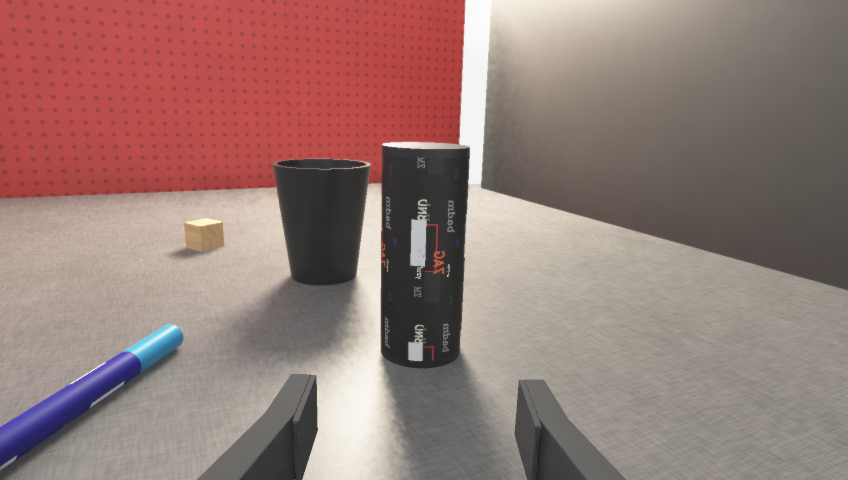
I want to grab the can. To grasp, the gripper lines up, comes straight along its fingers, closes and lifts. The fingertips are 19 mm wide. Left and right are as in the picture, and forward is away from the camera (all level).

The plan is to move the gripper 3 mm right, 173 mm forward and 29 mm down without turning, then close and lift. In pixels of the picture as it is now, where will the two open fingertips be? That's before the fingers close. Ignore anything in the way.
(375, 297) and (472, 299)

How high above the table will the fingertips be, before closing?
38 mm

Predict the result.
It's held firmly, and lifts cleanly.
